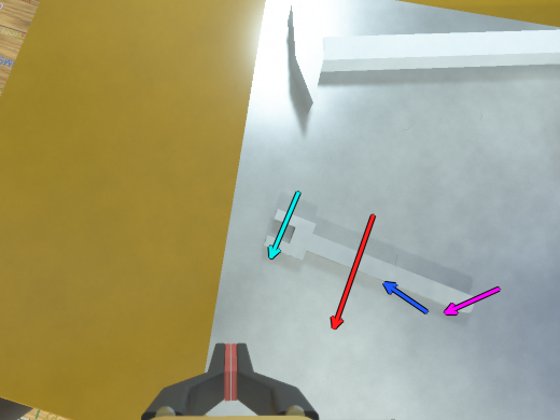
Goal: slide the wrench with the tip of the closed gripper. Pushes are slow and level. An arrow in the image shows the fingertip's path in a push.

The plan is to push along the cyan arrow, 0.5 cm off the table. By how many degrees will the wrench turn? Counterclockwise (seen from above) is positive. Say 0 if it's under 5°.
23

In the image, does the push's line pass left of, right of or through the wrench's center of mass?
Left of it

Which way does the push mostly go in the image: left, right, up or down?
down

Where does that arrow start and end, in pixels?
From (298, 192) to (271, 256)
